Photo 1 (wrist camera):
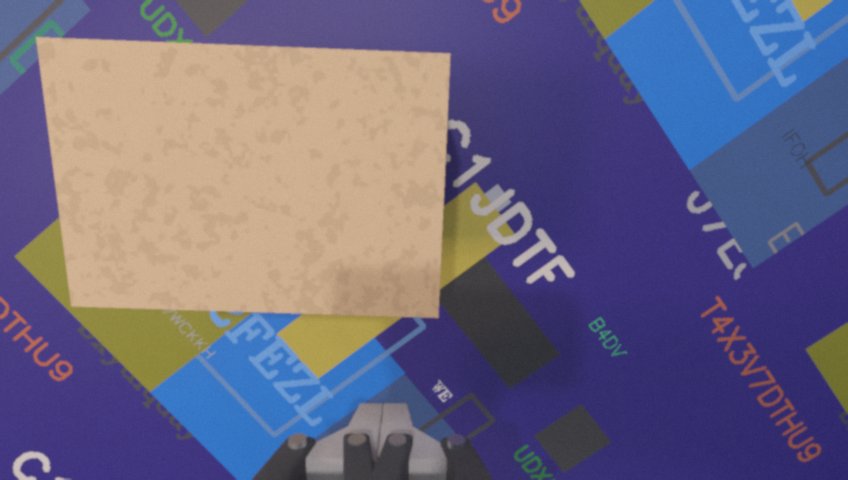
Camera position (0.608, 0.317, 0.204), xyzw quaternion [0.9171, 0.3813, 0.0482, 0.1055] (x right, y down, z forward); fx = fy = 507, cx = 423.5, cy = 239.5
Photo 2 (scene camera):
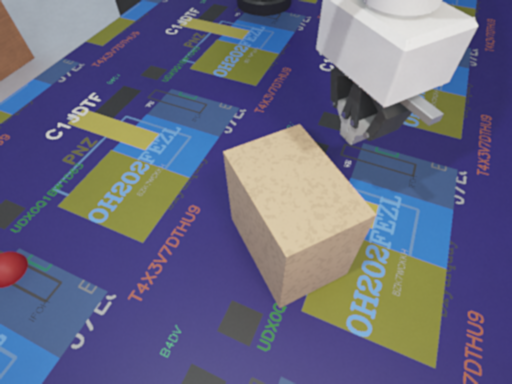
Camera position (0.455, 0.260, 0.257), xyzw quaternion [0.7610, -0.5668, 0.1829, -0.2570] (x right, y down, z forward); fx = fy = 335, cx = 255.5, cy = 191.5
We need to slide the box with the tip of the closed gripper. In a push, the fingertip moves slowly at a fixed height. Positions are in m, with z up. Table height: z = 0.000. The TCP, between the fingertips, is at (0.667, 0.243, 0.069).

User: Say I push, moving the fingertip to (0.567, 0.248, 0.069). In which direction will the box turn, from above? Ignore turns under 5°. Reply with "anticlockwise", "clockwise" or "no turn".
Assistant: clockwise
